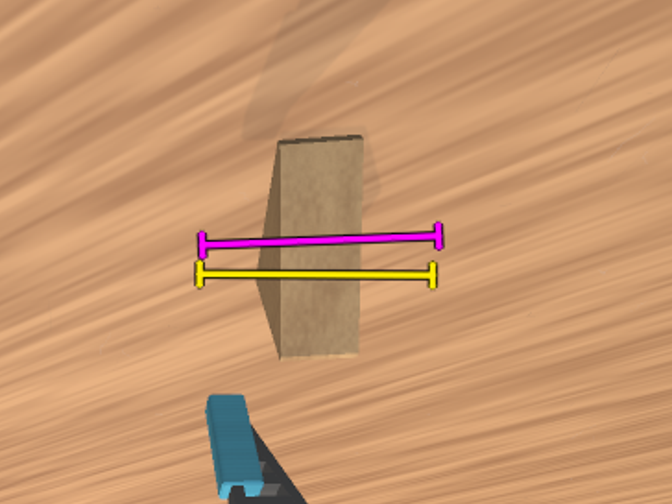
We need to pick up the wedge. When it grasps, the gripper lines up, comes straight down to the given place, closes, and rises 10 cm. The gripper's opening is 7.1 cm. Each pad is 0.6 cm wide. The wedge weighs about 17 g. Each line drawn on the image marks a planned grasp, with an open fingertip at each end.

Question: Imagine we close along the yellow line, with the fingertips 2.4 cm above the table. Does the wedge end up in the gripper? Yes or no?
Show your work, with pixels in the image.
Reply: Open fingertips: (199, 273) and (432, 275)
Way in: clear.
The fingers overlap it by 0.3 cm from their tips.
Width at the pads: 2.3 cm
Once gripped, the pads press on it about 5° from head-on.
Weight: about 17 g
Center of mass: (308, 259), 0.2 cm horizontally from the middle of where it's gripped
The pads can hold that.
Answer: Yes
